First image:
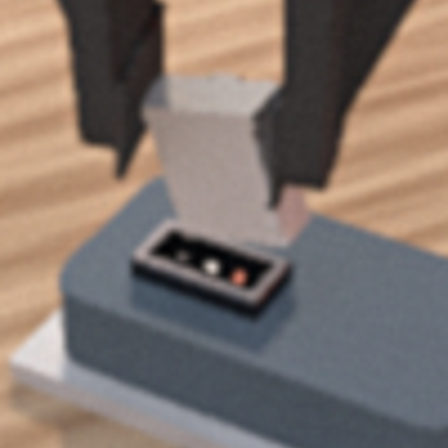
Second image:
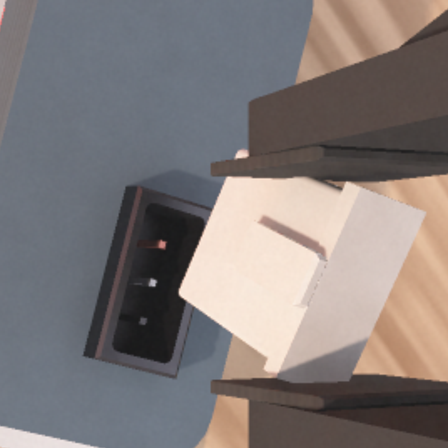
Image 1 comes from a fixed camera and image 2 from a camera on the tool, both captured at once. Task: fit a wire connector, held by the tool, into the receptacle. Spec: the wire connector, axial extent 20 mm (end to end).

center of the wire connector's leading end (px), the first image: (246, 226)
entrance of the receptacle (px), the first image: (210, 258)
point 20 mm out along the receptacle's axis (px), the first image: (210, 130)
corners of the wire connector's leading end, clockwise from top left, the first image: (208, 205), (313, 217), (286, 249), (181, 235)
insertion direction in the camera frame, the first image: [0.05, 0.80, 0.59]
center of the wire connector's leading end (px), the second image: (233, 231)
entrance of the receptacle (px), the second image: (159, 283)
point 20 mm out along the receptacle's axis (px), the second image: (261, 295)
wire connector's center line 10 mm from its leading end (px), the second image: (288, 261)
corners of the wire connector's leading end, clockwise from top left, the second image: (237, 146), (292, 167), (230, 311), (175, 294)
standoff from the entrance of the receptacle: 8.9 mm
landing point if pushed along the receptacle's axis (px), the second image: (190, 230)
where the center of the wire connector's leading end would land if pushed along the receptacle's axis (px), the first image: (246, 282)
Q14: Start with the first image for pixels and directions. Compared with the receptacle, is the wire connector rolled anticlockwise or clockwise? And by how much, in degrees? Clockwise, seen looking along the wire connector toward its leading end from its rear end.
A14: clockwise, 1°
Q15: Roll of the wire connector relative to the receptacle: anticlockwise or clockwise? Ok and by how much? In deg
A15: clockwise, 1°
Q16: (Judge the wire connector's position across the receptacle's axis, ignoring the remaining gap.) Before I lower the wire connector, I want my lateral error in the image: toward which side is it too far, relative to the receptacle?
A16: The right.
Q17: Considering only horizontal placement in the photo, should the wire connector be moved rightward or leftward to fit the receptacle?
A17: It should be moved leftward.
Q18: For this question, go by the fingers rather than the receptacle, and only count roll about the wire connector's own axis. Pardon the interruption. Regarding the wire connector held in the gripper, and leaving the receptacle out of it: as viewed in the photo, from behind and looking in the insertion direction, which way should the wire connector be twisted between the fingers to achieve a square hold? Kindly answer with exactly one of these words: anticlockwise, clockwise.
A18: anticlockwise
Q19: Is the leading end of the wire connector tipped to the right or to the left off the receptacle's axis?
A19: right
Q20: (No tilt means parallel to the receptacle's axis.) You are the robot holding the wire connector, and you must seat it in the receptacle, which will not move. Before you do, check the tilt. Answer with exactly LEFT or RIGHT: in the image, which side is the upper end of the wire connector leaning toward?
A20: LEFT
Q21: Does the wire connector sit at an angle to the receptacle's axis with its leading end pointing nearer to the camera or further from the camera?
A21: nearer
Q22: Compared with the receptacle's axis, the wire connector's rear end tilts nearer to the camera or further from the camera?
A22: further
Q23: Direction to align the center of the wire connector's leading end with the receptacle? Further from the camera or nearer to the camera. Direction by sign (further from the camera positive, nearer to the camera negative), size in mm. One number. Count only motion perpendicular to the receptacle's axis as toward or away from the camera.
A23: 4.9
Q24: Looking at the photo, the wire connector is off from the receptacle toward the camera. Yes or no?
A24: Yes
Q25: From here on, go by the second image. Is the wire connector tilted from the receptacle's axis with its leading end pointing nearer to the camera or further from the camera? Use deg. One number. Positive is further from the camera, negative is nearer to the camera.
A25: -1
